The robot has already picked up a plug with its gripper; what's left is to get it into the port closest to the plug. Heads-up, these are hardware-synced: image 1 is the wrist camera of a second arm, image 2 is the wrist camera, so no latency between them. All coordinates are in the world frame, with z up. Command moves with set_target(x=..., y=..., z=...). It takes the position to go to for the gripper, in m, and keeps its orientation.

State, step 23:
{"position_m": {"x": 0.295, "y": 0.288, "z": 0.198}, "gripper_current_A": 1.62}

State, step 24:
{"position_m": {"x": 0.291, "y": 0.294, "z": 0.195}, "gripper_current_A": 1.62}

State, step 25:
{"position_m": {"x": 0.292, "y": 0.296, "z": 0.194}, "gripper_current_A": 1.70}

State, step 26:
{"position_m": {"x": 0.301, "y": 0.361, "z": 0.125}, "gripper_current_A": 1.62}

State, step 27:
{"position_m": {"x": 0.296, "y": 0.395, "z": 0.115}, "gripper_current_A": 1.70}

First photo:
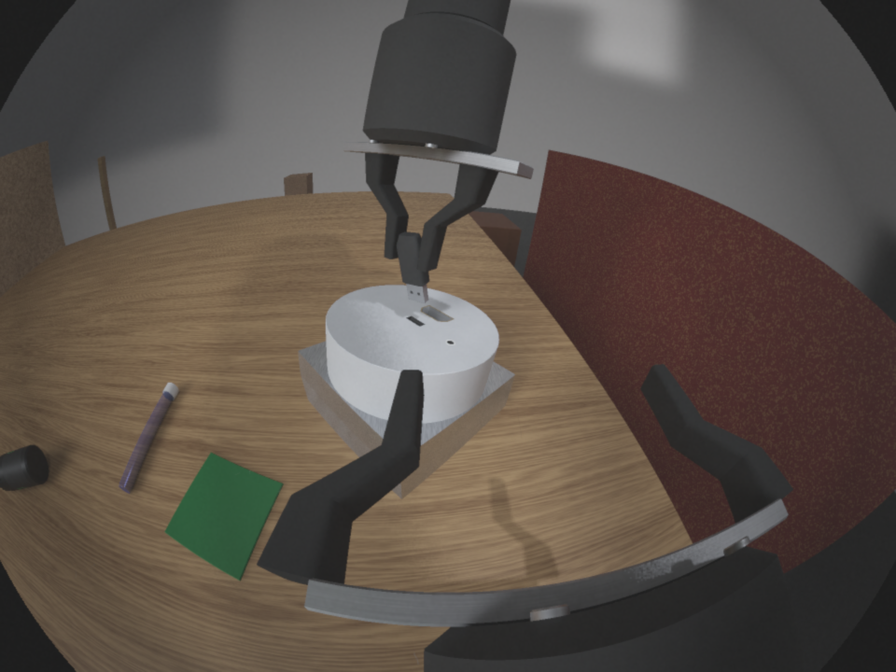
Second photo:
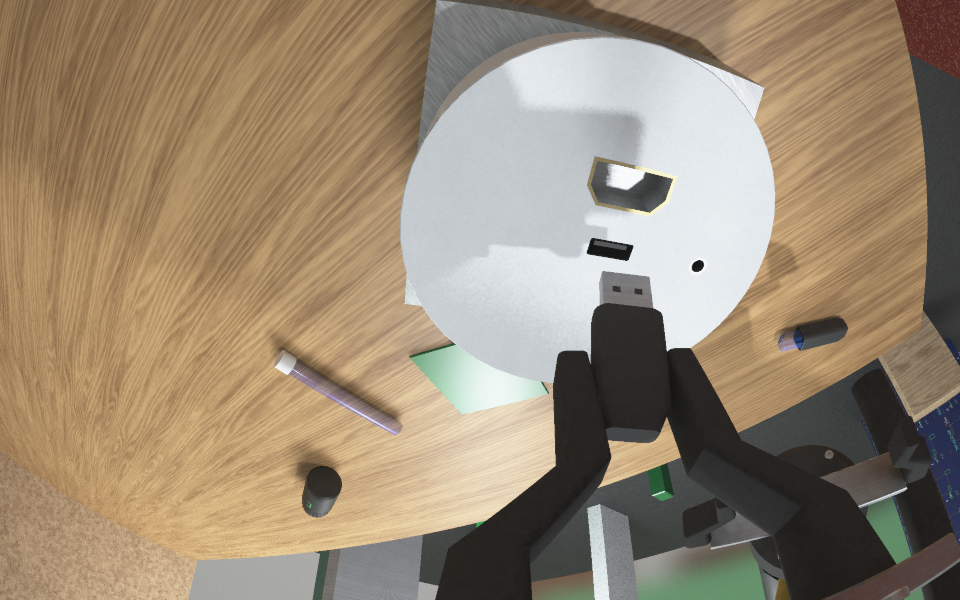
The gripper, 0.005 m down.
set_target(x=0.296, y=0.395, z=0.110)

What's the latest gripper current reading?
1.70 A
